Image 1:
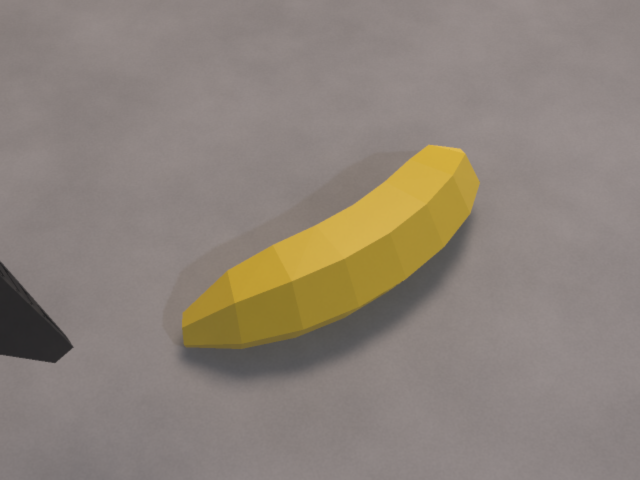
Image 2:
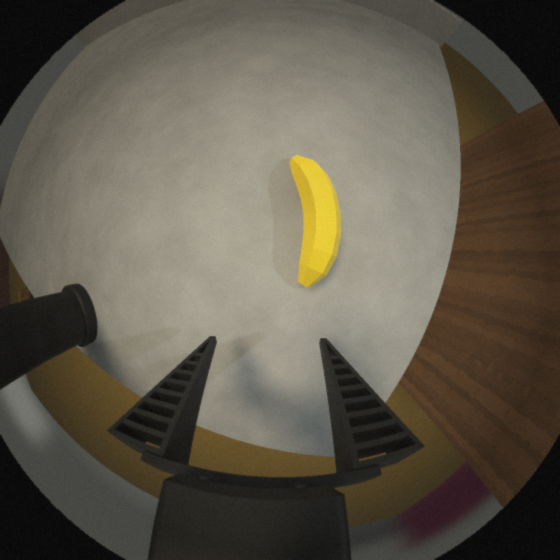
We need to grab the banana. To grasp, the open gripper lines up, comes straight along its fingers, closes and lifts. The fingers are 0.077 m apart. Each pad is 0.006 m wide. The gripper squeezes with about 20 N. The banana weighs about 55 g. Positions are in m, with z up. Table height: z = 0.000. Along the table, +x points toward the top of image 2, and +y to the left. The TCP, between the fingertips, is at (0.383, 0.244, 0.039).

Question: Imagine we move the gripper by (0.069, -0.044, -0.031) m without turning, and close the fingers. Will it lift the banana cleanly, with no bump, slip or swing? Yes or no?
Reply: Yes

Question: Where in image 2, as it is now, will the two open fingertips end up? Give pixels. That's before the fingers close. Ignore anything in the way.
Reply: (275, 247) and (363, 249)
